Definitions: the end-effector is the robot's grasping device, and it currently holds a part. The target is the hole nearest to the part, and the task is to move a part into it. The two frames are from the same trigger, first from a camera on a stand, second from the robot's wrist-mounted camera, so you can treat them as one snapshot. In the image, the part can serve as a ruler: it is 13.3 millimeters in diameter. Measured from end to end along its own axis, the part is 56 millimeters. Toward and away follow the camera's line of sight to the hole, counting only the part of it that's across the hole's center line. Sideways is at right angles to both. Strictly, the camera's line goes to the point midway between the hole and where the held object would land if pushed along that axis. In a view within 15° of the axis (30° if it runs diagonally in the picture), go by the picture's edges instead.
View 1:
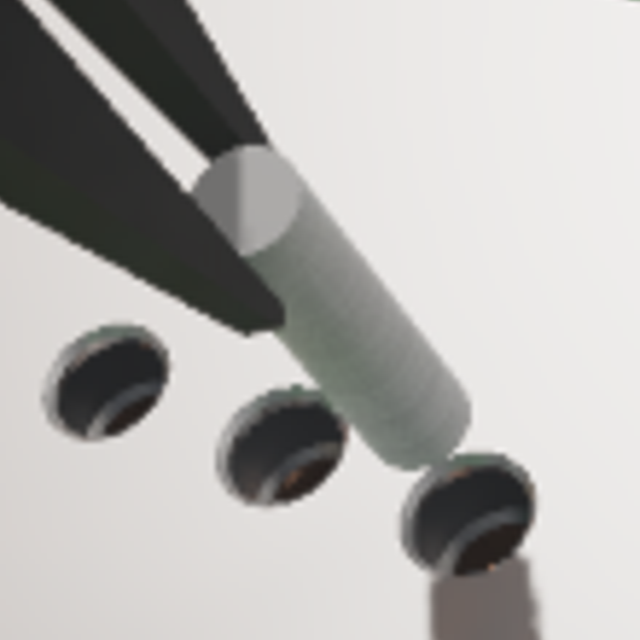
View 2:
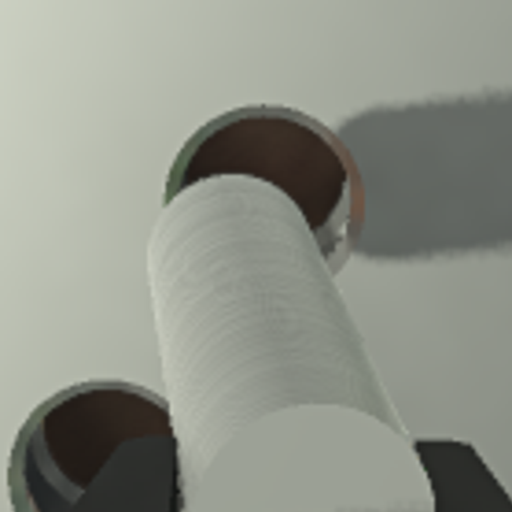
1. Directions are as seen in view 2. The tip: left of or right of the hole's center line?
Left
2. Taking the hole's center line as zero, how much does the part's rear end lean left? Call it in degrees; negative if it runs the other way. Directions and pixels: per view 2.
-6
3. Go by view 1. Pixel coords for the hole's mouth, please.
(467, 514)
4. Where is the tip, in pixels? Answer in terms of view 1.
(418, 419)
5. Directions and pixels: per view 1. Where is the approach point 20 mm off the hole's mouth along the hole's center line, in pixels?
(412, 428)
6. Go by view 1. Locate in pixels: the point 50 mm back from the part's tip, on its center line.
(263, 226)
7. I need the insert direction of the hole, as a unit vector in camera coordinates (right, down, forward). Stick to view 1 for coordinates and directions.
[0.38, 0.54, 0.75]
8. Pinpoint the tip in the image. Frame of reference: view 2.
(230, 257)
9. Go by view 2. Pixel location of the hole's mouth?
(264, 205)
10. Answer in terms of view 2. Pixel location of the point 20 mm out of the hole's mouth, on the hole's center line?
(260, 262)
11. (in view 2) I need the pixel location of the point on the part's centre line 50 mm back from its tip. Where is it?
(300, 484)
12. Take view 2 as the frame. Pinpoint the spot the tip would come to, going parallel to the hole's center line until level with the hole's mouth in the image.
(237, 205)
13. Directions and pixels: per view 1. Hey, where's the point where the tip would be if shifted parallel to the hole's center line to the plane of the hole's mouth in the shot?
(467, 497)
